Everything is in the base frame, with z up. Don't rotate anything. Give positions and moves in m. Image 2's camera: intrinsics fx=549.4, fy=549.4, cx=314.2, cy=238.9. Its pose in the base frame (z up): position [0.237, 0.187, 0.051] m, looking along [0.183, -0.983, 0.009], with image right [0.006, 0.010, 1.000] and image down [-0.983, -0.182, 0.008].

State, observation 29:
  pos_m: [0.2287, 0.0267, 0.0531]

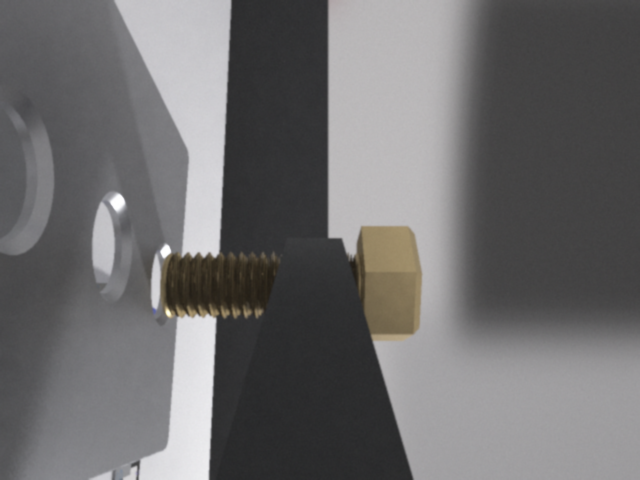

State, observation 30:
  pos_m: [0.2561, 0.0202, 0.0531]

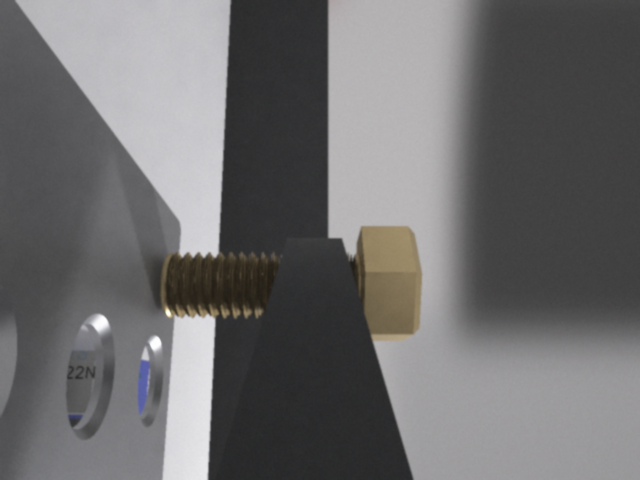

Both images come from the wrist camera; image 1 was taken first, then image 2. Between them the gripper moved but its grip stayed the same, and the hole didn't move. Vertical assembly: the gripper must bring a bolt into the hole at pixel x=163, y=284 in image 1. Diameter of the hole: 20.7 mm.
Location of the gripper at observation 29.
[0.2287, 0.0267, 0.0531]
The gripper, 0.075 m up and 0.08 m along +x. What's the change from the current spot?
[0.0800, 0.0000, 0.0750]
